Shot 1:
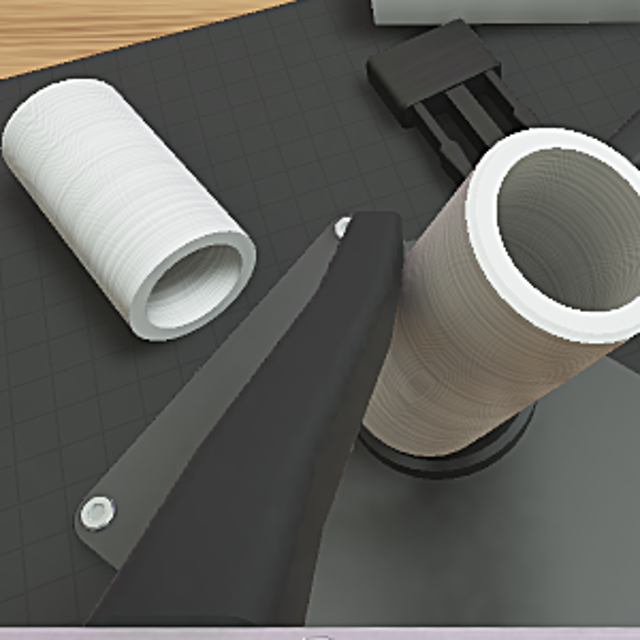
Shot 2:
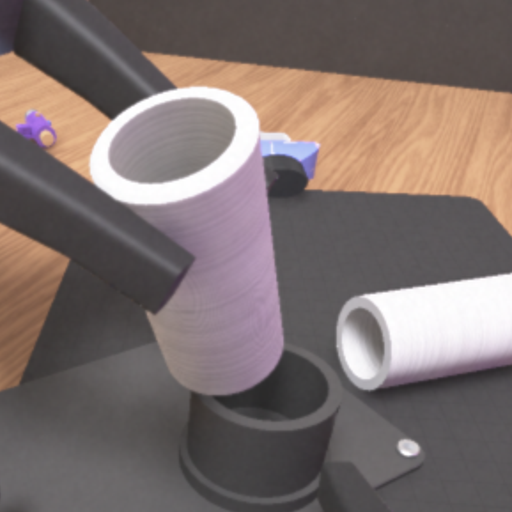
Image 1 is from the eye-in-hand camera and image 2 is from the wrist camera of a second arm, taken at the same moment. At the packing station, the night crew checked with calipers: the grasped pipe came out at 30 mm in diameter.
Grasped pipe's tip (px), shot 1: [424, 368]
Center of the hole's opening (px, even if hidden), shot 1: [434, 320]
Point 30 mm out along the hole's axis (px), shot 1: [425, 235]
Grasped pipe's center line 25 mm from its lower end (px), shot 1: [477, 320]
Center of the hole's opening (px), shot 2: [265, 380]
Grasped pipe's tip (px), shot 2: [223, 345]
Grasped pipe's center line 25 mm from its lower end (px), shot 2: [205, 277]
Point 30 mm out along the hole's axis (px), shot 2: [284, 272]
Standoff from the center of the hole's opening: 6 mm
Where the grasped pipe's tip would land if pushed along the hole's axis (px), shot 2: [220, 364]
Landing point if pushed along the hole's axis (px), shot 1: [427, 383]

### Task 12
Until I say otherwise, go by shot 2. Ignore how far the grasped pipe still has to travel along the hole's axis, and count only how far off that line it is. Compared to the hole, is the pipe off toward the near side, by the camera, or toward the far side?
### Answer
Toward the far side, 4 mm.

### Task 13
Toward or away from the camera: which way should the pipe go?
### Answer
Toward the camera

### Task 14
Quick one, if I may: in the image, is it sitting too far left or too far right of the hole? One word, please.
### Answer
left

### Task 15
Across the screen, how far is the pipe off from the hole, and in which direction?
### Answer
12 mm to the left

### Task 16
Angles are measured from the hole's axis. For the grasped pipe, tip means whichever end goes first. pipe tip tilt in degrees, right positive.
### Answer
11.5

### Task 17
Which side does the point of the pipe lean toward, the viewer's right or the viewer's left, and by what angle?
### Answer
The viewer's right, 11.5°

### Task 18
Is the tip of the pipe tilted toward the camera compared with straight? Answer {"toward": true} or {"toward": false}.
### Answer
{"toward": false}

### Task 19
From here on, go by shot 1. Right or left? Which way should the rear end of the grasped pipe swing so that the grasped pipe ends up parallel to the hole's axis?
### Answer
Left

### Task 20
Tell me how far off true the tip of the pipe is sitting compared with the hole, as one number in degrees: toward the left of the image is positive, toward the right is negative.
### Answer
21.5°

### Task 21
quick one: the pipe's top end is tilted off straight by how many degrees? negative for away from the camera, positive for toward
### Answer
+9.8°

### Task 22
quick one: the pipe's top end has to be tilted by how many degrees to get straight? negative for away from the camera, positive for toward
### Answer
-9.8°
